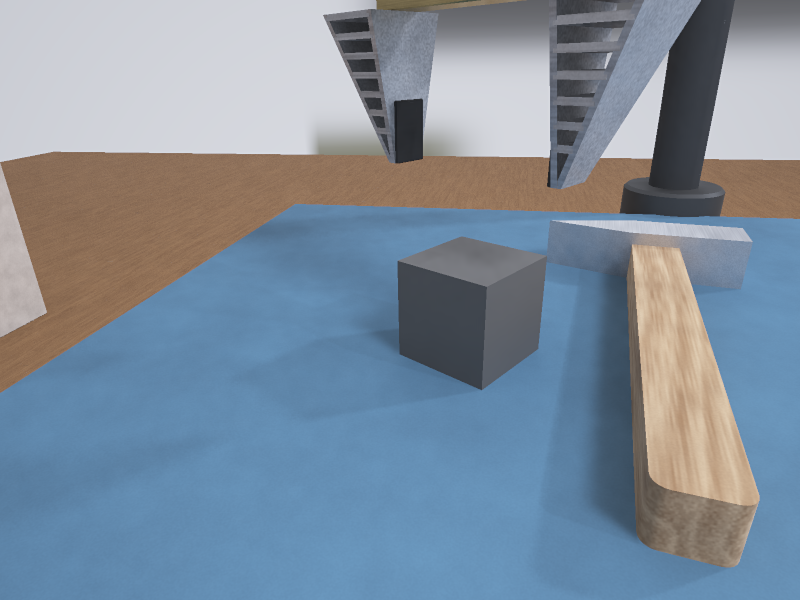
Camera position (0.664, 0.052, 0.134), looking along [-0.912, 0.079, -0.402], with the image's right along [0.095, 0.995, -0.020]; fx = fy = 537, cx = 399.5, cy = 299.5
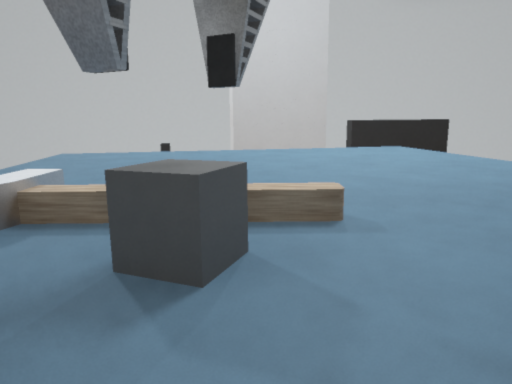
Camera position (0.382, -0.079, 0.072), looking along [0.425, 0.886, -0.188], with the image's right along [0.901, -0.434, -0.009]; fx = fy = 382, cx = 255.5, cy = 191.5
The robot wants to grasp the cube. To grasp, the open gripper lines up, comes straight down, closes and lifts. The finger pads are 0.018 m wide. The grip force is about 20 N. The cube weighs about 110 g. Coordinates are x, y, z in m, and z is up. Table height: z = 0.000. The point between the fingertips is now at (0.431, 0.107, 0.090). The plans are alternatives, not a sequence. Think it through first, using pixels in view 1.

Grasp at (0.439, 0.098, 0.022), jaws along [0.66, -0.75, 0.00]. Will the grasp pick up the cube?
Open fingertips: (398, 352) and (504, 295)
Their height above the table: 0.022 m
Way in: clear.
The fingers overlap it by 0.028 m from their tips.
Width at the pads: 0.049 m
Once gripped, the pads press on it head-on.
Weight: about 110 g
Center of mass: (470, 306), 0.001 m horizontally from the middle of where it's gripped
The pads can hold that.
Answer: Yes

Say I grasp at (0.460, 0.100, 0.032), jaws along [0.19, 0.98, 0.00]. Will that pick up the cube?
Open fingertips: (377, 319) and (567, 323)
Their height above the table: 0.032 m
Way in: clear.
The fingers overlap it by 0.018 m from their tips.
They meet a corner or a slope.
That's too steep for friction to hold.
Answer: No.
